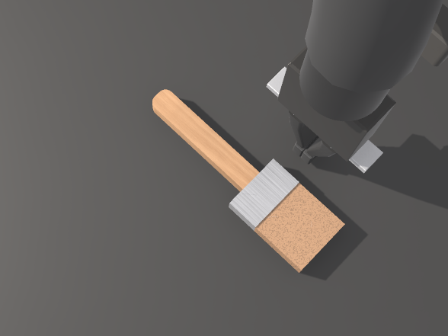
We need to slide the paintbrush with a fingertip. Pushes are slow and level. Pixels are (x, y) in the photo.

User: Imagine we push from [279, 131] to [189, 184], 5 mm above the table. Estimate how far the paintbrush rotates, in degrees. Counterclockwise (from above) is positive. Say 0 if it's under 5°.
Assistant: 35
